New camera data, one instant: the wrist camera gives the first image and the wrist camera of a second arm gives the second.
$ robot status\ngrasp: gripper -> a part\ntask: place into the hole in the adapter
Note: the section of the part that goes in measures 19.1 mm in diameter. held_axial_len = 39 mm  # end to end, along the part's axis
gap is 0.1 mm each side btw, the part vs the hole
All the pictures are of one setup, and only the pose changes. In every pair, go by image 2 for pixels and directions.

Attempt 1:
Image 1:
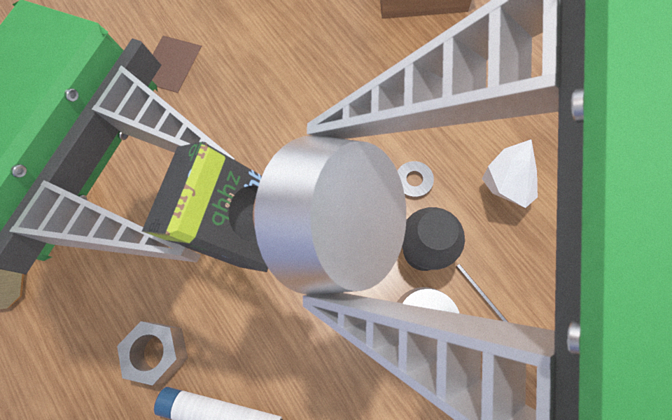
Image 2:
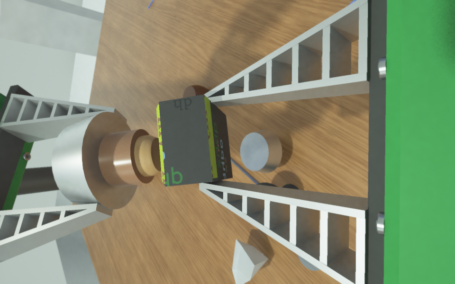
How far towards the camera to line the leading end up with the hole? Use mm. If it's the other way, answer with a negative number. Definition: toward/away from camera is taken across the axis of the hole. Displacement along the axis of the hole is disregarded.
0.0

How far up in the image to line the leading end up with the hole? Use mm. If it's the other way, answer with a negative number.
0.0

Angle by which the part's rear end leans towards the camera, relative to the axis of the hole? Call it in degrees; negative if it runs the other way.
0

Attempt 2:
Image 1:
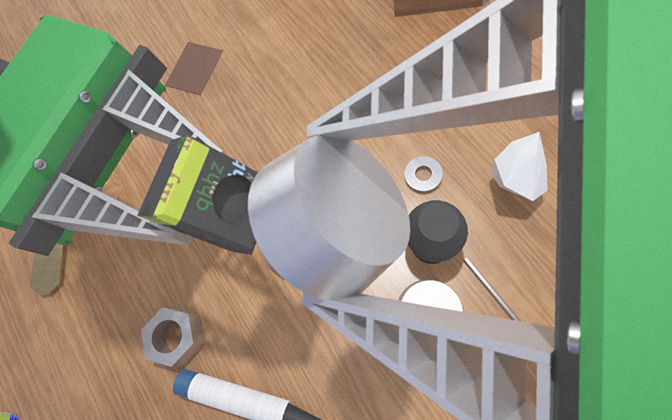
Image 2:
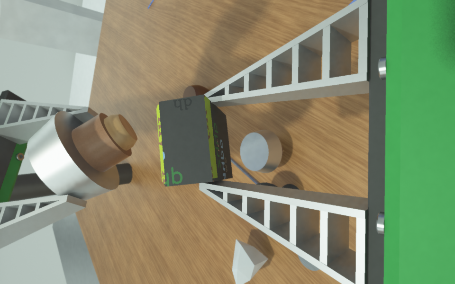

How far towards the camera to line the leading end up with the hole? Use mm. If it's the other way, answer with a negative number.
9.8

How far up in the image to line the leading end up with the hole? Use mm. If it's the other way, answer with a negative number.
-15.0

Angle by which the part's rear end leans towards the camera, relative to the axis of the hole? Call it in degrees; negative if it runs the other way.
15

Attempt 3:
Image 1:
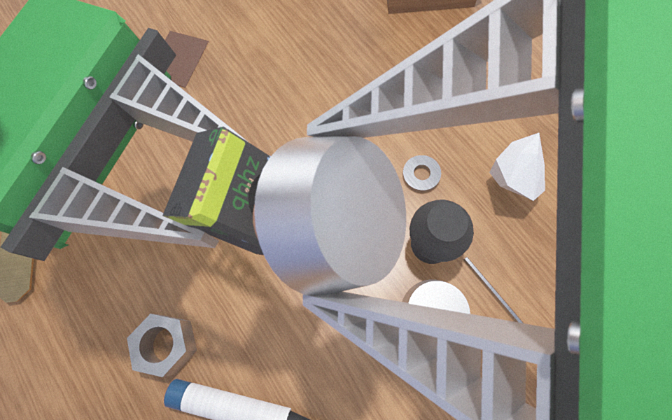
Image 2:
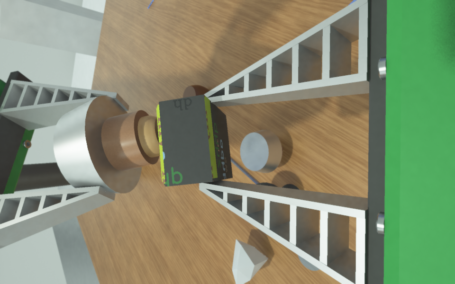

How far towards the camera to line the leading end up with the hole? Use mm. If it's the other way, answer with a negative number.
-0.8

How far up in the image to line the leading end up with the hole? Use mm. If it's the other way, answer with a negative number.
-9.1

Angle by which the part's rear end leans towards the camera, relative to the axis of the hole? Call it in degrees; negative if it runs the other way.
3

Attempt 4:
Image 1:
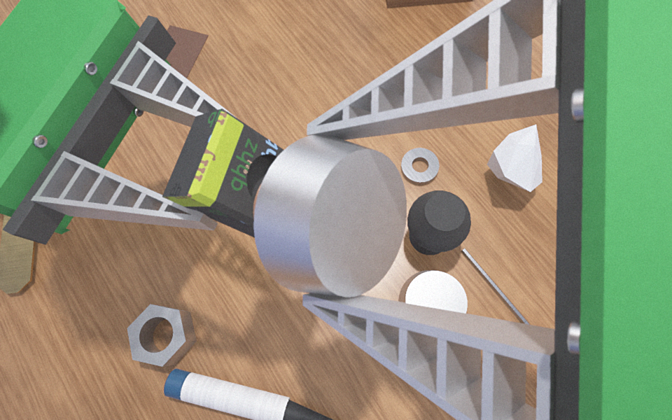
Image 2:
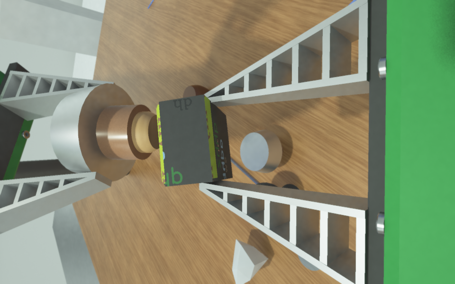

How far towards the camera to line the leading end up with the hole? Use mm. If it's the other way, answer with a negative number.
-1.0

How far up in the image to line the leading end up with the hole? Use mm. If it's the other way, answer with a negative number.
-10.3

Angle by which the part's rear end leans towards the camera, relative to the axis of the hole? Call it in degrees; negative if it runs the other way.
-4
